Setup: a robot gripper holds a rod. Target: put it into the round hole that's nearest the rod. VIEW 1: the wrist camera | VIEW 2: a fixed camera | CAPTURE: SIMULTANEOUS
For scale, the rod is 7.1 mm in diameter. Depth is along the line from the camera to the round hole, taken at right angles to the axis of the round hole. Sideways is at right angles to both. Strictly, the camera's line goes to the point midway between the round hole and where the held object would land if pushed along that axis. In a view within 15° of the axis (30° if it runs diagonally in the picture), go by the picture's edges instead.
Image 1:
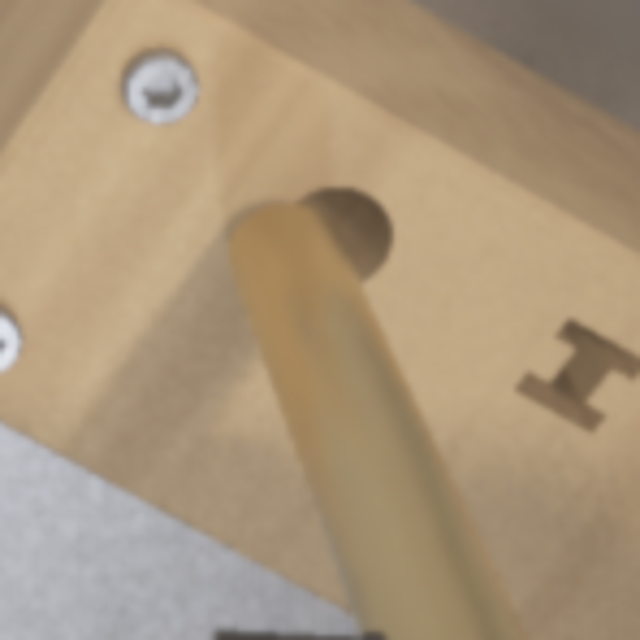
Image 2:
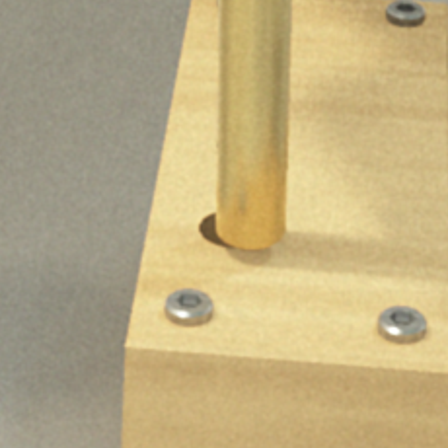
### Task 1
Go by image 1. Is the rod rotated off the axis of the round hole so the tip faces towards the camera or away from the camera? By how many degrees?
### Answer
Away, 5.1°
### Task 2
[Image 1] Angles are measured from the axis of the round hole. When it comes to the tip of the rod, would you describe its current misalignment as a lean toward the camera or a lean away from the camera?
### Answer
Away
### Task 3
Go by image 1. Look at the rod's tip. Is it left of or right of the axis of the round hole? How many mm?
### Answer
Left, 3.3 mm
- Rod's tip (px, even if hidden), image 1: x=283, y=251
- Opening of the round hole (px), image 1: x=335, y=238
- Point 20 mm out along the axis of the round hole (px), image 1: x=431, y=430
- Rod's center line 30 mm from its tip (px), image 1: x=398, y=530
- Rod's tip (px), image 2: x=251, y=233
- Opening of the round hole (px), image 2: x=234, y=229
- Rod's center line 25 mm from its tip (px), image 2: x=255, y=25
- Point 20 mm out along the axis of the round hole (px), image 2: x=244, y=58
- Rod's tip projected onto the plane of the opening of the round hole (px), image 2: x=250, y=247
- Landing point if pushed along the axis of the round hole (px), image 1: x=277, y=237
